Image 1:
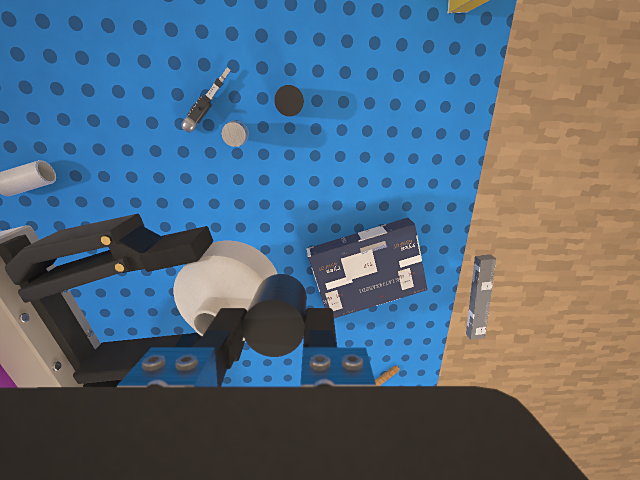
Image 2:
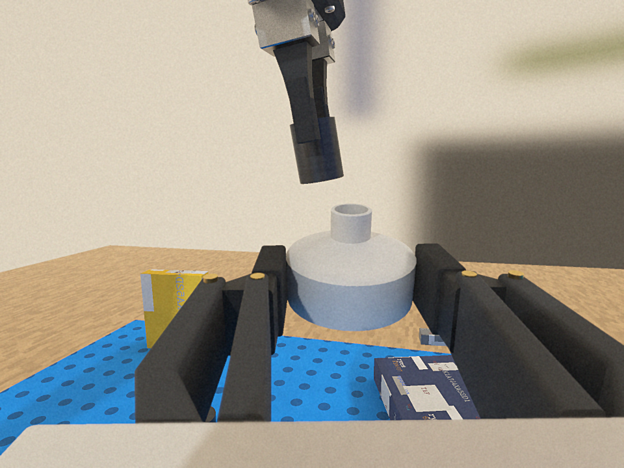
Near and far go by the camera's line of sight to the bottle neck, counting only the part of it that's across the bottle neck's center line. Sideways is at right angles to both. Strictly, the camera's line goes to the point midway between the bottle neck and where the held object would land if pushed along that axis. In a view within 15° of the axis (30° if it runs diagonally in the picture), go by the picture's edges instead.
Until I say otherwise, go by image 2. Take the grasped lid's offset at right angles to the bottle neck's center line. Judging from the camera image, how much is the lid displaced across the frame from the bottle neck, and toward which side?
13.5 mm toward the left

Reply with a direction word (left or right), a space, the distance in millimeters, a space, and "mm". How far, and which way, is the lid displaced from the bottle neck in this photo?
left 13.5 mm

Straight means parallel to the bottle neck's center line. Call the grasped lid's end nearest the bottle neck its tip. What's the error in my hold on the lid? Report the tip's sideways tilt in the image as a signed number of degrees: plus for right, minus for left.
10°

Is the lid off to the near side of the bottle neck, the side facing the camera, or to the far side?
far

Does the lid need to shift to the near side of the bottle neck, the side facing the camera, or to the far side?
near

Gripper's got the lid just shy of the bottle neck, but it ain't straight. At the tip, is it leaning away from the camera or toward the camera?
Toward

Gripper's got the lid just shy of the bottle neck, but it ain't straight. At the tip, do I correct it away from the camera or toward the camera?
Away

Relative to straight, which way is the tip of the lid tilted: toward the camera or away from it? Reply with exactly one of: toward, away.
toward
